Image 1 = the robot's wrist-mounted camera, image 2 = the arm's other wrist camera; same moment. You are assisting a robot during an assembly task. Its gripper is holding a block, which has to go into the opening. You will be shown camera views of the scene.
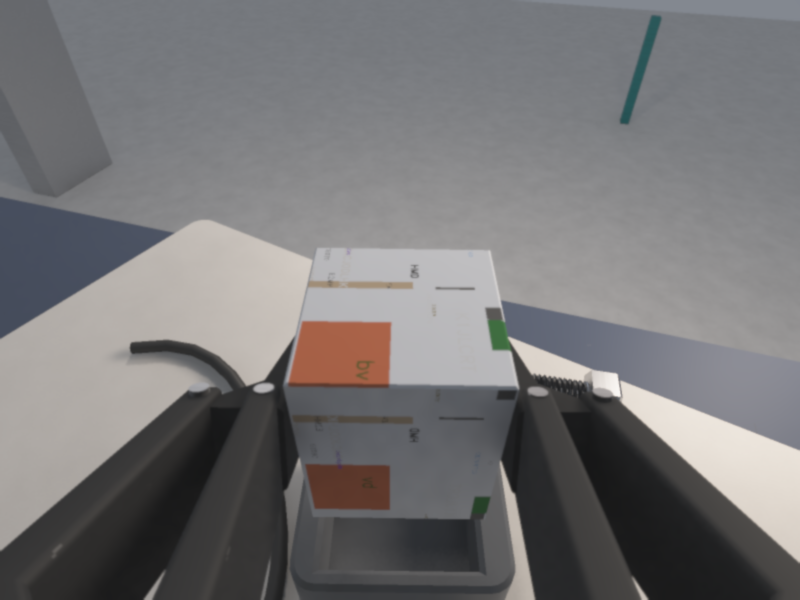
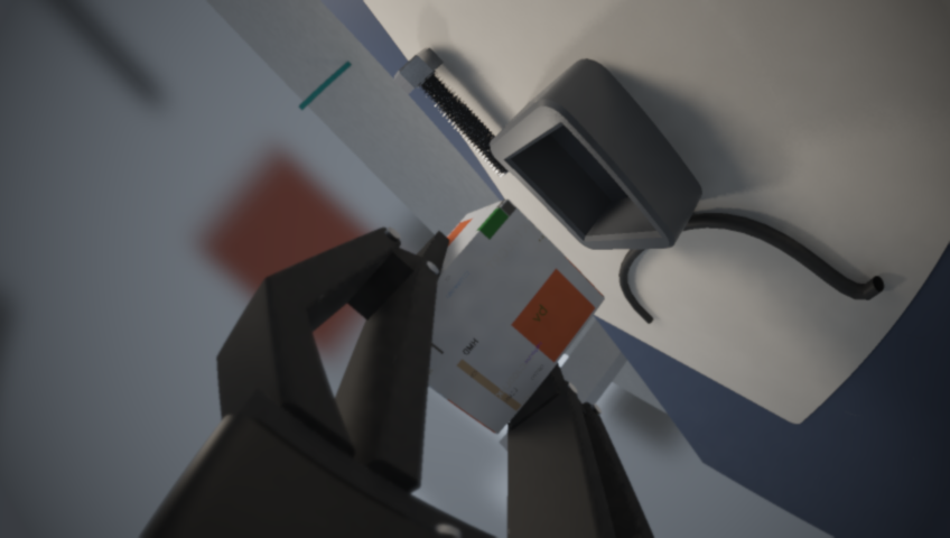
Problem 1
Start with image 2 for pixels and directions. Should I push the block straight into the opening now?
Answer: Yes. It's lined up and straight, so push it straight in.
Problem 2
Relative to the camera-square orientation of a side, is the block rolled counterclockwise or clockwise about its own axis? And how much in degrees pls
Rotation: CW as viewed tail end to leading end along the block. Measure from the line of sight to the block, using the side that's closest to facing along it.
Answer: Clockwise, 18.0 degrees
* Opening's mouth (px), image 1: (399, 491)
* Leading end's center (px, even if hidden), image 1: (399, 443)
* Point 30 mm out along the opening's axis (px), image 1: (400, 450)
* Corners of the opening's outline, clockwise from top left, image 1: (335, 428), (466, 430), (480, 570), (317, 567)
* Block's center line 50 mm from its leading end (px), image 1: (401, 345)
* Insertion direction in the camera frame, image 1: [-0.01, 0.75, 0.66]
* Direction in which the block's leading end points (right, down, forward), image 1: [-0.01, 0.75, 0.66]
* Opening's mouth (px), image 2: (575, 193)
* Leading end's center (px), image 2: (530, 250)
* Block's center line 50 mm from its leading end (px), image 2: (452, 344)
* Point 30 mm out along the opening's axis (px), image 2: (535, 243)
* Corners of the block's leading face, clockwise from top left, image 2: (469, 214), (508, 199), (604, 296), (544, 285)
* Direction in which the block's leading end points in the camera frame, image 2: [0.64, -0.75, 0.18]
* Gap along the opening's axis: 33.9 mm
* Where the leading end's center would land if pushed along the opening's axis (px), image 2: (575, 193)
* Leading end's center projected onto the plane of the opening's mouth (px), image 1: (399, 491)
